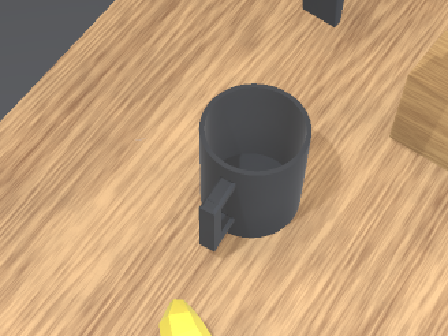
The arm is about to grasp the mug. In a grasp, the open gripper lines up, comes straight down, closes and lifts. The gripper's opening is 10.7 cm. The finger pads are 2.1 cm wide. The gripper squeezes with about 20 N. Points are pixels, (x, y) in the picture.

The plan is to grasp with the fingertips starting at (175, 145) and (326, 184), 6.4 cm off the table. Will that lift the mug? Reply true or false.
true
